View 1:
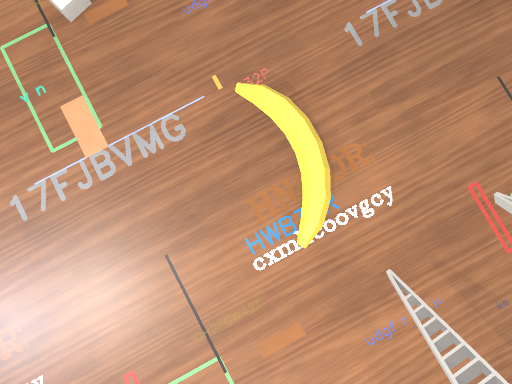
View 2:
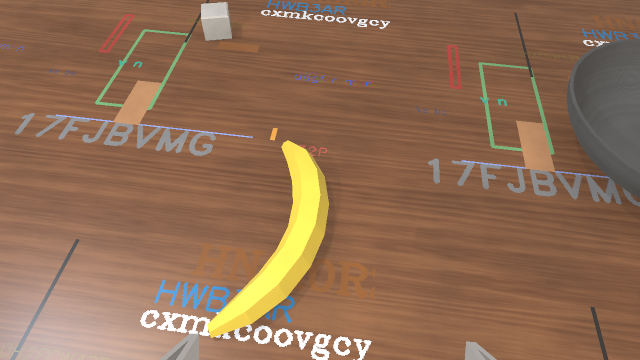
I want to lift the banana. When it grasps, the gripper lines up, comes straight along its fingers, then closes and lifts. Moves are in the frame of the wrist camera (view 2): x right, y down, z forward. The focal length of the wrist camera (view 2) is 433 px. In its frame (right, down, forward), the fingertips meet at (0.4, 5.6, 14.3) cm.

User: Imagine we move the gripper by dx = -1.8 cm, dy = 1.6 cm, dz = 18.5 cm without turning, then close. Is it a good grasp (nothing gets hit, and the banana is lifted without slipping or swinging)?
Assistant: No

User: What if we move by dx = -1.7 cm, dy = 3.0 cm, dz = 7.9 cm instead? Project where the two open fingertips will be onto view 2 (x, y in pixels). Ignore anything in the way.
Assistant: (207, 345) and (379, 350)

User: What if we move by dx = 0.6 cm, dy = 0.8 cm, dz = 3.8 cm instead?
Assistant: (239, 329) and (449, 335)
